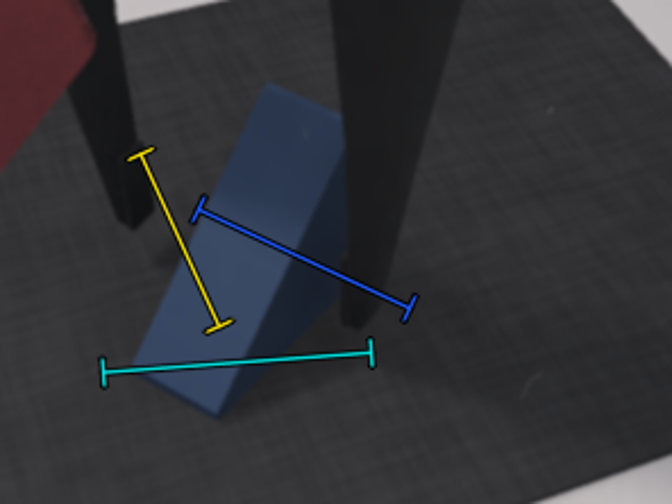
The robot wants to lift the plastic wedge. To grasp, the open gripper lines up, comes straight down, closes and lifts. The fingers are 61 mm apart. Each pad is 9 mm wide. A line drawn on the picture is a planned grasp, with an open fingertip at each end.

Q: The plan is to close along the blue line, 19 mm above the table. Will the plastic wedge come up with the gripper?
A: Yes.
